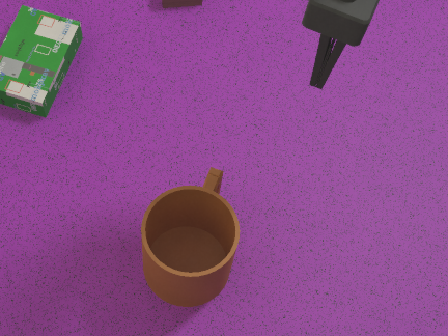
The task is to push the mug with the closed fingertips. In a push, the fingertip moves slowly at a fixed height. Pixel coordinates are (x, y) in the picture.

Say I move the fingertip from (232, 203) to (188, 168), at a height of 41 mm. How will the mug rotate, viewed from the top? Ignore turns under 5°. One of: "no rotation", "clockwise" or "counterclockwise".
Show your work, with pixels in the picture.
In the picture, it goes mostly left.
The center of mass is at (190, 245).
The push's line passes above the center of mass.
Pushing left, above the center of mass, turns it counterclockwise.
Answer: counterclockwise
